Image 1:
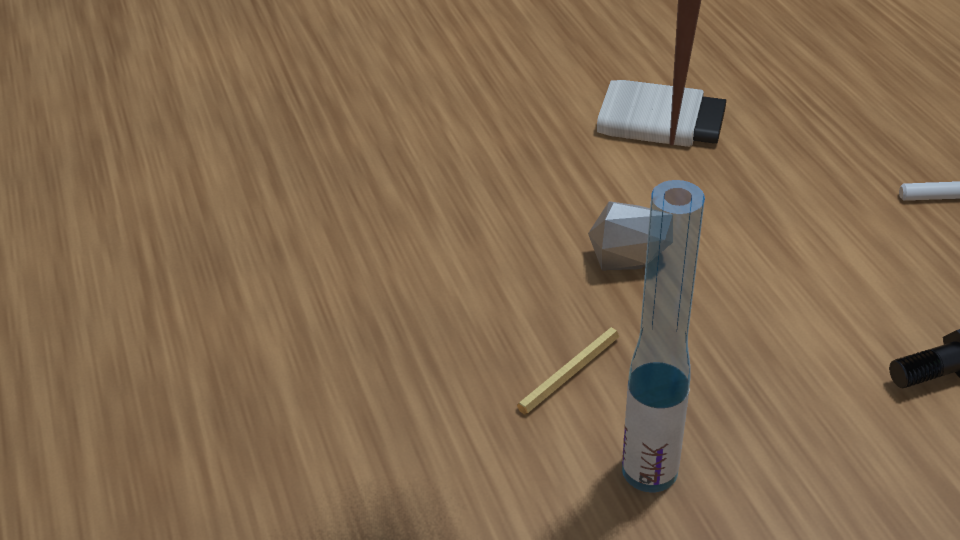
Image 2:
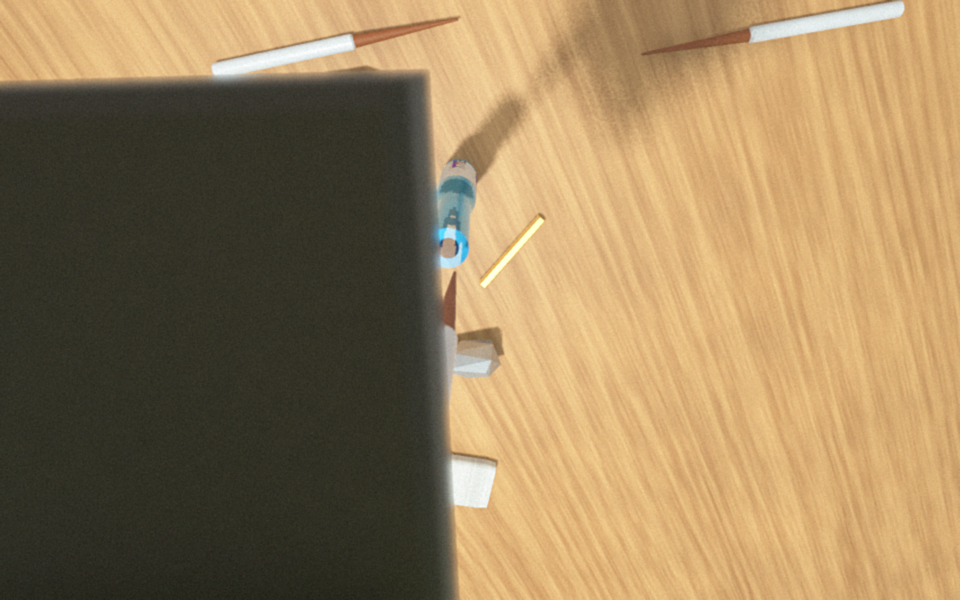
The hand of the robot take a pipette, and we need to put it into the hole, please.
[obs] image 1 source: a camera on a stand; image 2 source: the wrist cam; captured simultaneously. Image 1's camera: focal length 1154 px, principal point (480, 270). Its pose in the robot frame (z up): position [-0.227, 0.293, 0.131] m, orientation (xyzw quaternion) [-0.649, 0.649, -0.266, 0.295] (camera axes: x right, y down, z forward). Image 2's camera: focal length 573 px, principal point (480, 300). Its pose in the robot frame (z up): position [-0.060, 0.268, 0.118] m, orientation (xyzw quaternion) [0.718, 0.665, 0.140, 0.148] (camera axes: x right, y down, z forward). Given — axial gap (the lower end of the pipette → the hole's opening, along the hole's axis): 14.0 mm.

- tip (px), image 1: (671, 143)
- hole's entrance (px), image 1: (678, 196)
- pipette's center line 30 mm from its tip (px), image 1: (684, 42)
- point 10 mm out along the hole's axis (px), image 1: (681, 165)
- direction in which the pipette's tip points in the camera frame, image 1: [0.03, 0.68, 0.73]
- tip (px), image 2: (454, 272)
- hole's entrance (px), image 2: (448, 248)
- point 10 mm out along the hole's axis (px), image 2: (446, 258)
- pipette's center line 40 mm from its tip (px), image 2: (445, 324)
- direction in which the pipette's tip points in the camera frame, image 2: [0.01, -0.34, 0.94]
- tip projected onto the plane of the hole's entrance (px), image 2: (456, 257)
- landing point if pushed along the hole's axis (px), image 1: (667, 188)
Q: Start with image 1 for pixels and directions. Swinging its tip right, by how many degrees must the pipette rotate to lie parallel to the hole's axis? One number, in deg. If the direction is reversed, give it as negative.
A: 1.4
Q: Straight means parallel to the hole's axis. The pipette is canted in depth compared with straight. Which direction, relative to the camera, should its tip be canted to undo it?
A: Toward the camera
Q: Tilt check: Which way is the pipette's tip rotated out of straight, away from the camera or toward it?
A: The tip is rotated 3.4° away from the camera.
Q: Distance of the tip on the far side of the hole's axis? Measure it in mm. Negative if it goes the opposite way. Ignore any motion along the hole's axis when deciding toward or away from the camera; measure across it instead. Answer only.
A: 3
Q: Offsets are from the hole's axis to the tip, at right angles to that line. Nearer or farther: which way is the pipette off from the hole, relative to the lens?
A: Farther
